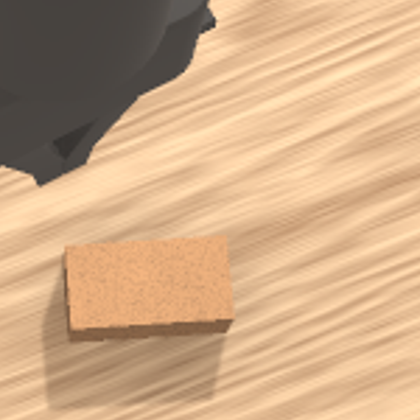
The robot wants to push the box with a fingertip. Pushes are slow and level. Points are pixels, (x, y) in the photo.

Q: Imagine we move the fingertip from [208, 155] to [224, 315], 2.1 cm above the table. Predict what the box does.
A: It slides, and turns clockwise by about 55° (seen from above).
